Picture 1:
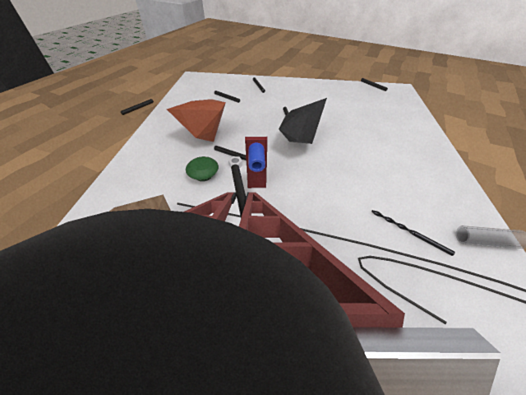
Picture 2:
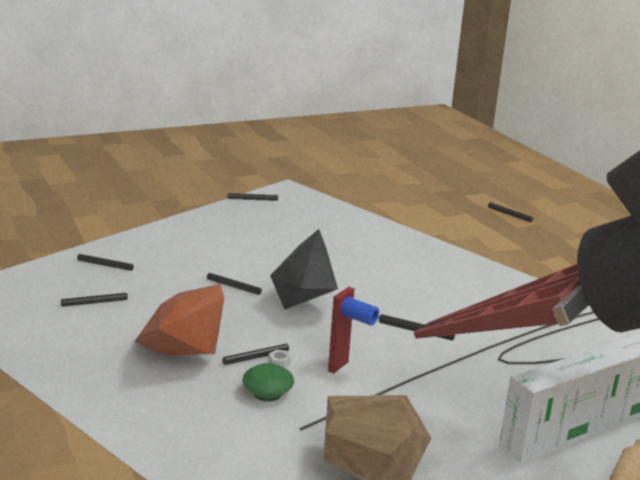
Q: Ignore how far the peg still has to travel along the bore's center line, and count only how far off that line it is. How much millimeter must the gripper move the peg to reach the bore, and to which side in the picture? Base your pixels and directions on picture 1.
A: 16 mm to the right

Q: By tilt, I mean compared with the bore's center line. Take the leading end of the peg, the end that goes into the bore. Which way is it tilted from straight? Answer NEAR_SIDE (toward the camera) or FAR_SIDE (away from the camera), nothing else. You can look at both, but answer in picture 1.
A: FAR_SIDE

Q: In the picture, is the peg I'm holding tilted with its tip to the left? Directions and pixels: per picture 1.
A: Yes

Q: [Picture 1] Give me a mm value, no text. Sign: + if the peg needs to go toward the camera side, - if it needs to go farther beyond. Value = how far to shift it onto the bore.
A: -9

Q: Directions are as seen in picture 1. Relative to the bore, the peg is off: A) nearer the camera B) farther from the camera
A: A
